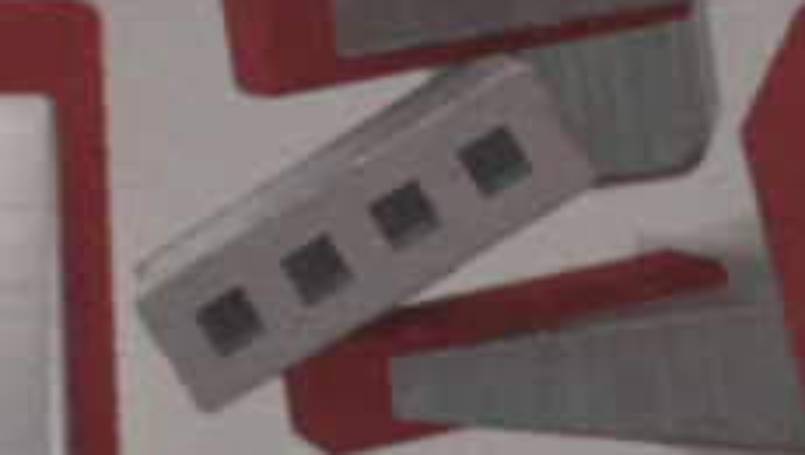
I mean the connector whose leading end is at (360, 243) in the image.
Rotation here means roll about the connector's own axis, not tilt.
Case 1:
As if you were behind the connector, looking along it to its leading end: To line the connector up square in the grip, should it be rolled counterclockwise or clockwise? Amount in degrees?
23 degrees counterclockwise
